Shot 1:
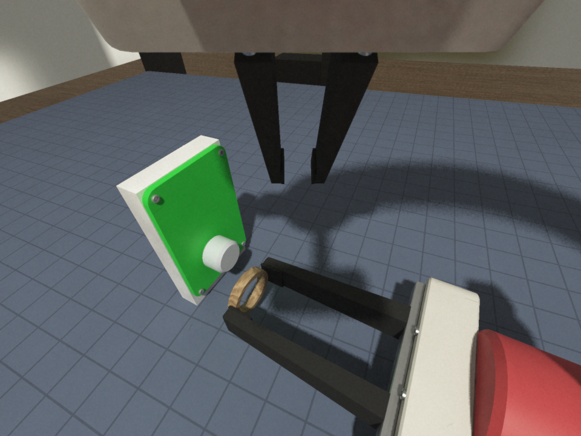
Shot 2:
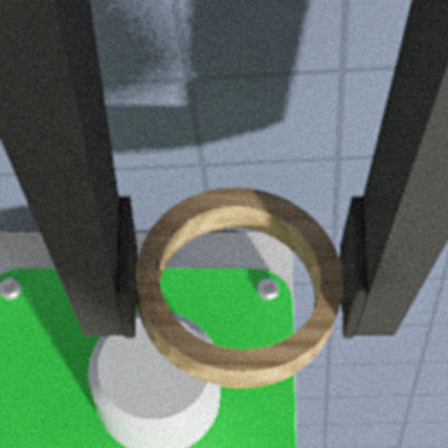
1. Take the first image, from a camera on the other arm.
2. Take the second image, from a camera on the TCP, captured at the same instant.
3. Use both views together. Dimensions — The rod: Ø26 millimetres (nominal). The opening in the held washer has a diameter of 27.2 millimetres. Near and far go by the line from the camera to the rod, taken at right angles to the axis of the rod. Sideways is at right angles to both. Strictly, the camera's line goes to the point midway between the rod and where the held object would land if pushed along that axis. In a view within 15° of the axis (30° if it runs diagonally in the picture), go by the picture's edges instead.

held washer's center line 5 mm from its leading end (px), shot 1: (250, 292)

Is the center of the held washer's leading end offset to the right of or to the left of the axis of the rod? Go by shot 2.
right

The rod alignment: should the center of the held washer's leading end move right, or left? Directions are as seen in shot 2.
left
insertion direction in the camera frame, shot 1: [-0.88, -0.30, 0.38]
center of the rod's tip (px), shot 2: (153, 366)

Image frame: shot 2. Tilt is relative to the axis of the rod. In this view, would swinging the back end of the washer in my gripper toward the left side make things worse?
No

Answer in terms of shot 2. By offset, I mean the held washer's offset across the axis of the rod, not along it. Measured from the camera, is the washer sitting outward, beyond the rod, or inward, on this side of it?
Outward

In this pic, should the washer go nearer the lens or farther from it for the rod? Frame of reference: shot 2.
Nearer
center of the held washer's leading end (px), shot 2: (236, 295)
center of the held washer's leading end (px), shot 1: (245, 289)
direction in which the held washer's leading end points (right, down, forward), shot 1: [-0.84, -0.37, 0.39]
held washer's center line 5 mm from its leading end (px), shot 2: (239, 281)
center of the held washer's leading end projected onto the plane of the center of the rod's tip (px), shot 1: (218, 276)
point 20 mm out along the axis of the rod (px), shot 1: (252, 267)
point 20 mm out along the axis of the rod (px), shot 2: (148, 324)
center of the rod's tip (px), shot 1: (230, 257)

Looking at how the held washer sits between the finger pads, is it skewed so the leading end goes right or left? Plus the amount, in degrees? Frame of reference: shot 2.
4 deg left
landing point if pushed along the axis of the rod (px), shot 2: (233, 351)

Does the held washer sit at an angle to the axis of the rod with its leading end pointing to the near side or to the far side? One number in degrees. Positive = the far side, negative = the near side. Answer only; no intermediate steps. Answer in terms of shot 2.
-2
